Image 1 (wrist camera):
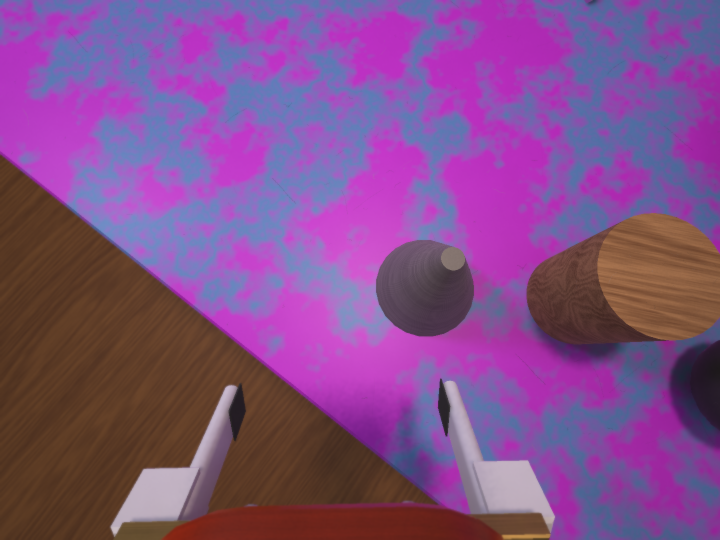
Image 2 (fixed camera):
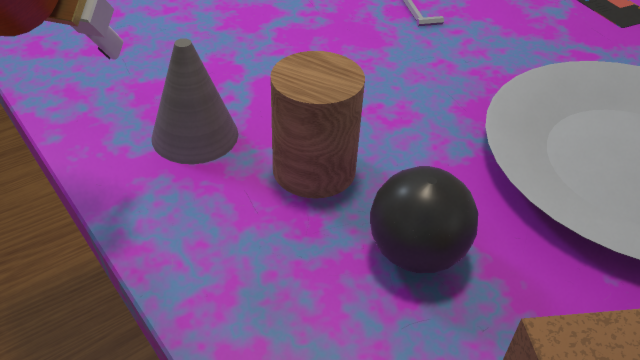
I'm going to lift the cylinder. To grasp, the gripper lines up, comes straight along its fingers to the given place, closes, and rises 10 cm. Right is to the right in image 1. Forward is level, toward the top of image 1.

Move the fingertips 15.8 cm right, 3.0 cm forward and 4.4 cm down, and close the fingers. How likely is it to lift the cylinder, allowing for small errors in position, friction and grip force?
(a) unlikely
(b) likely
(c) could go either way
c
